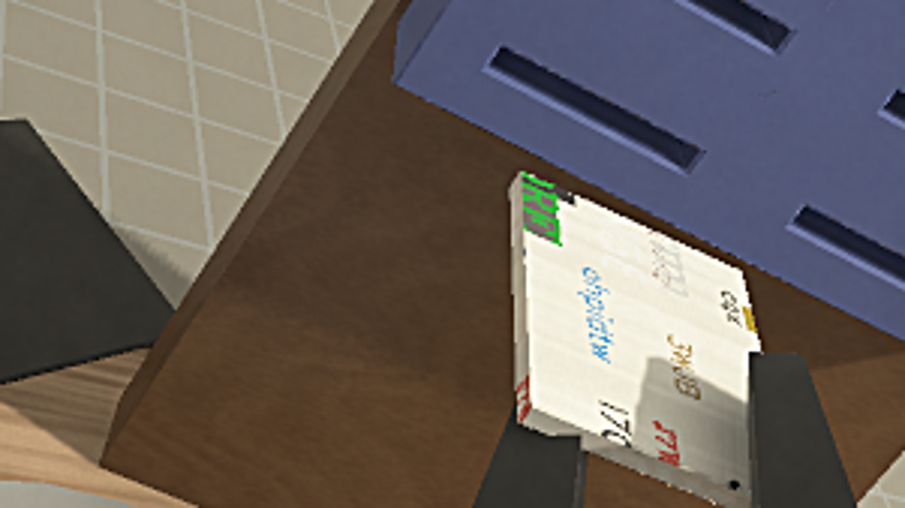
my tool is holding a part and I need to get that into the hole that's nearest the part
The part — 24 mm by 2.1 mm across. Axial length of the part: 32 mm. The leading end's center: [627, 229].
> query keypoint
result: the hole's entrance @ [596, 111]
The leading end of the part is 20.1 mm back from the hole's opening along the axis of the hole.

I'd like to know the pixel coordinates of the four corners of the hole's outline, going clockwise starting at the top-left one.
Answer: [501, 48], [700, 152], [685, 172], [487, 69]

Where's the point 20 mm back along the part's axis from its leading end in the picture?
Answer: [648, 368]

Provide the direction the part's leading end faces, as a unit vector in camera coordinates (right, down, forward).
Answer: [-0.08, -0.43, 0.90]

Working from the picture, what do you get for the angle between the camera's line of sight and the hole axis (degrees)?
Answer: 30 degrees

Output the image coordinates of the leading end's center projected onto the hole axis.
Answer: [610, 220]

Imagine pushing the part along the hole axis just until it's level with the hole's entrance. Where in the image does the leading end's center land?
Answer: [611, 119]

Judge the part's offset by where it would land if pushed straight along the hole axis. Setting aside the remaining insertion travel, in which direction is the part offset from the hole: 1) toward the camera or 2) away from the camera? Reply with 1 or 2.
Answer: 2

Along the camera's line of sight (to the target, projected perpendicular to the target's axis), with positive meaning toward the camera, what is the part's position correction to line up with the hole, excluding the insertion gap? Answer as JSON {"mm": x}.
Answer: {"mm": 1.2}

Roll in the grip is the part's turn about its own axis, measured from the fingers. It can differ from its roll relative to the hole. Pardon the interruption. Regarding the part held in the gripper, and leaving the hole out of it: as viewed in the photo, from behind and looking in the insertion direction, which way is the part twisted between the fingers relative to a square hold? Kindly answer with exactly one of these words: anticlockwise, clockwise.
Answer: clockwise

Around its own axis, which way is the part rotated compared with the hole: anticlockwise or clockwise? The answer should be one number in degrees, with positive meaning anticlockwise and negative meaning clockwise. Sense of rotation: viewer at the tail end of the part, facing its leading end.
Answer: 2

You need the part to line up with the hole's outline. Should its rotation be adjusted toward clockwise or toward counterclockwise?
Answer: It should be adjusted toward clockwise.

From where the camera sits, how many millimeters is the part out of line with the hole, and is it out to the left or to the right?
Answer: 1.5 mm, to the right

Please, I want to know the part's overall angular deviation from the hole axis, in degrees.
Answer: 0 degrees
